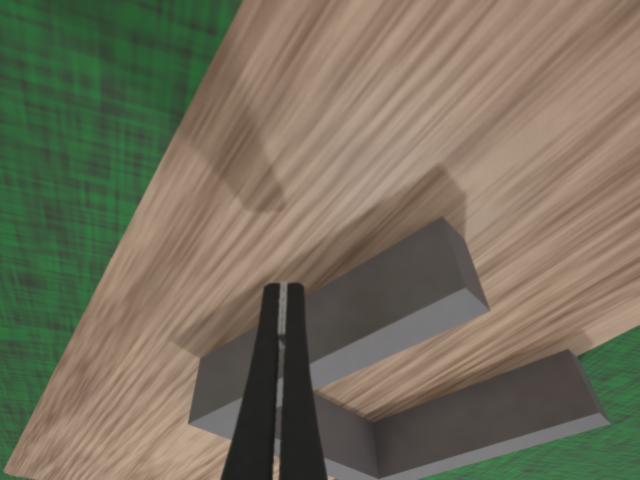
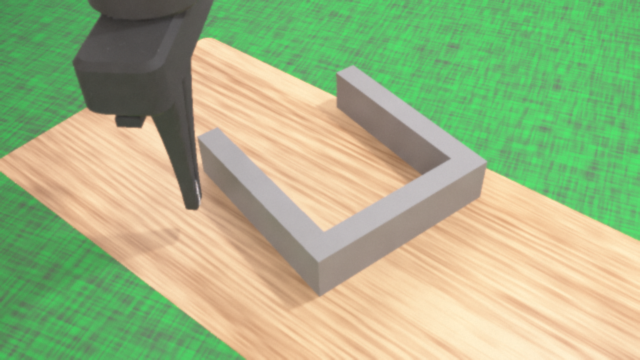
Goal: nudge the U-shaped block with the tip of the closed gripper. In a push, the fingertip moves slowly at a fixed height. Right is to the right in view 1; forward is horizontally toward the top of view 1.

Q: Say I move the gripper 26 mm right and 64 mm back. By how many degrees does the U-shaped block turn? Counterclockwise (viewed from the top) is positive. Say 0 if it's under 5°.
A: 0

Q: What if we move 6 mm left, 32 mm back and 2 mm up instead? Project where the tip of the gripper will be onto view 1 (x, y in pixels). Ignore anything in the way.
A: (272, 349)

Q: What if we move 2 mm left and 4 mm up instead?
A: (278, 298)
